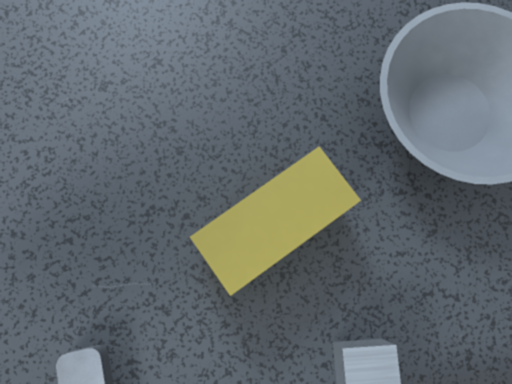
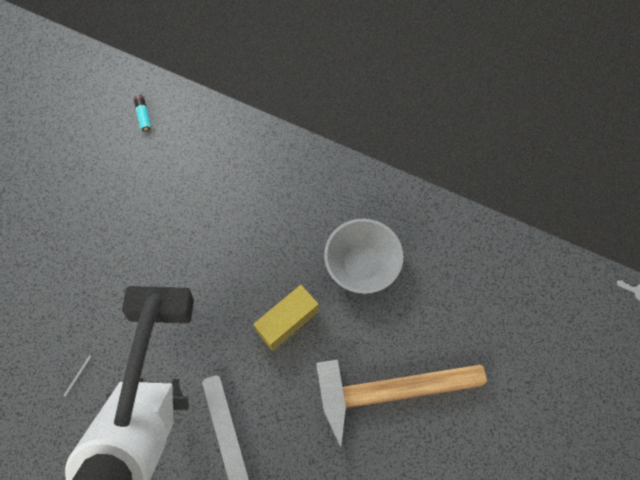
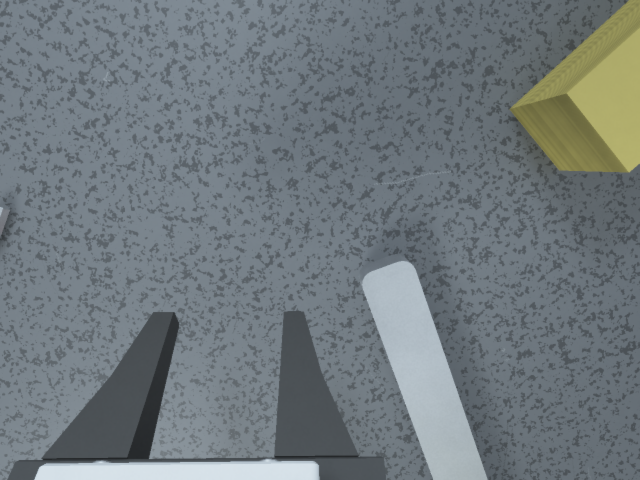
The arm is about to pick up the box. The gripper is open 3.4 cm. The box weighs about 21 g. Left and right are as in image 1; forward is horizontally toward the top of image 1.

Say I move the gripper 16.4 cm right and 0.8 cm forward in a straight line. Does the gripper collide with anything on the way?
No.
